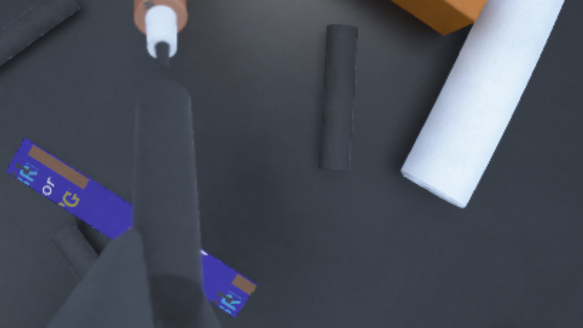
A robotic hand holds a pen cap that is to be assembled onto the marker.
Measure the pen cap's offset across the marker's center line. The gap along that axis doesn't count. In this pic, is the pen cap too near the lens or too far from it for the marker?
Too far

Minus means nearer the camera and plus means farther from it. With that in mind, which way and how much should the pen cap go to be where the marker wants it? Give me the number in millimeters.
-2.7 mm

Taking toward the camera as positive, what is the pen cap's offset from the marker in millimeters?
-2.7 mm

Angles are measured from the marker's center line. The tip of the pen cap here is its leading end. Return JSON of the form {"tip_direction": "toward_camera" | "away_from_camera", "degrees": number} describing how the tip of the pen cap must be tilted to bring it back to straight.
{"tip_direction": "toward_camera", "degrees": 5}

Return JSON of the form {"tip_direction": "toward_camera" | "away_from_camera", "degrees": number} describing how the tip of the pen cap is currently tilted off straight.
{"tip_direction": "away_from_camera", "degrees": 5}

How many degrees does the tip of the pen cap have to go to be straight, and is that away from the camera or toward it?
5°, toward the camera
